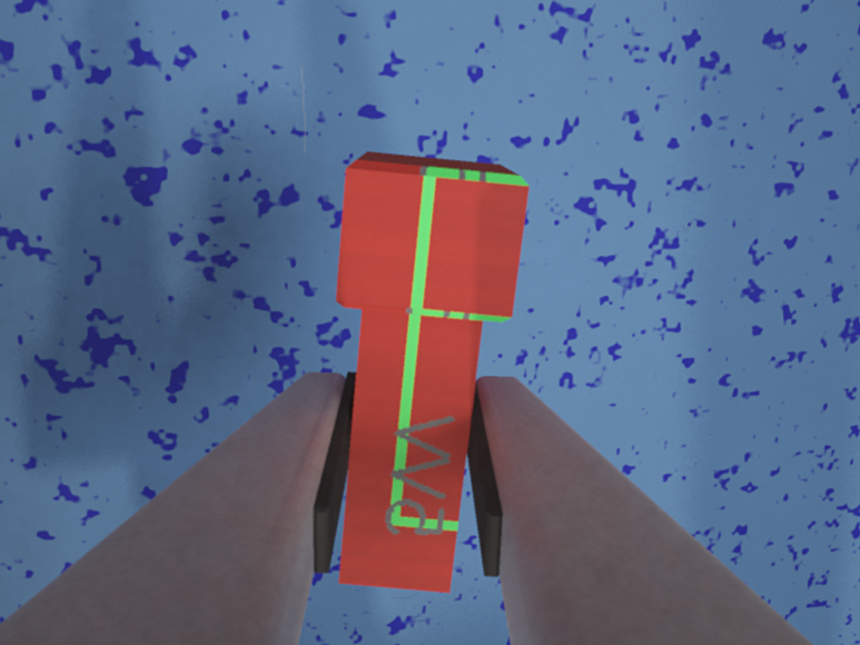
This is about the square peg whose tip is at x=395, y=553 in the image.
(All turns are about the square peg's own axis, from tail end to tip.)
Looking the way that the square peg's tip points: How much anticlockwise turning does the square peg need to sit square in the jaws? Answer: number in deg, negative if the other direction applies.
0
